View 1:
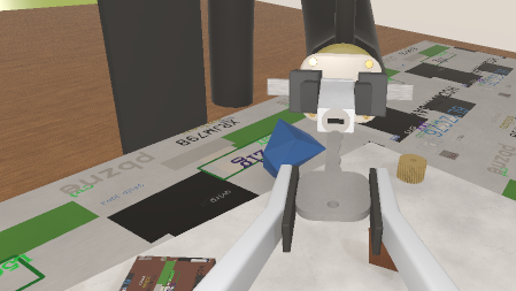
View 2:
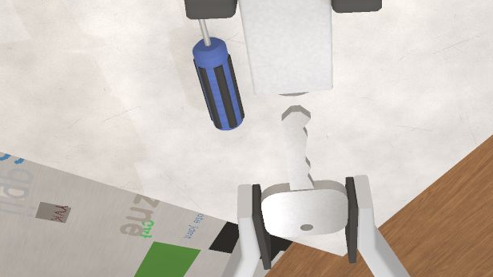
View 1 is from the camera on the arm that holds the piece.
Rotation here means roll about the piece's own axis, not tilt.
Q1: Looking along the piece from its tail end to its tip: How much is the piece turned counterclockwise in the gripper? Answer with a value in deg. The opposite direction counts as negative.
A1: 0
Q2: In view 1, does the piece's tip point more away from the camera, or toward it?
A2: away
